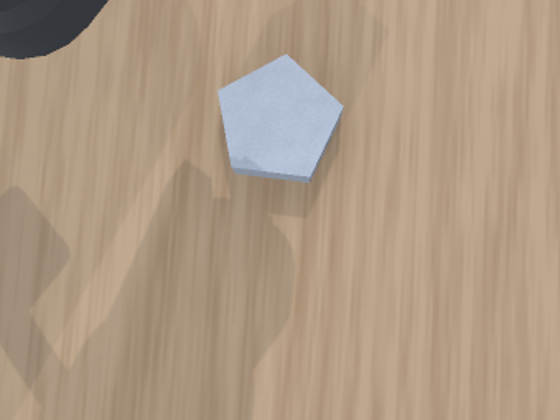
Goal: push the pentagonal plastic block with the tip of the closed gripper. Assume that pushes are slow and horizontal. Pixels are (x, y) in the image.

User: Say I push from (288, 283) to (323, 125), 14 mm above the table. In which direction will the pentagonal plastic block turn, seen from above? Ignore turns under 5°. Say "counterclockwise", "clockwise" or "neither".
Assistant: counterclockwise
